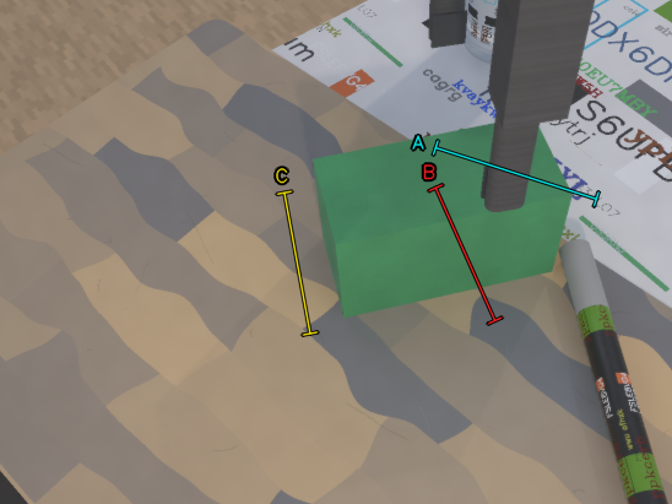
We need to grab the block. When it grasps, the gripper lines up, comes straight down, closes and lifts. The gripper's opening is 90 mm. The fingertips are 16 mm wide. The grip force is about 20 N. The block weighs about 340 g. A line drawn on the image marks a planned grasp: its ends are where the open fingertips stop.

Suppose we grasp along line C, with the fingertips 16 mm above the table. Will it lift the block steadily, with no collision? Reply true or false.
false
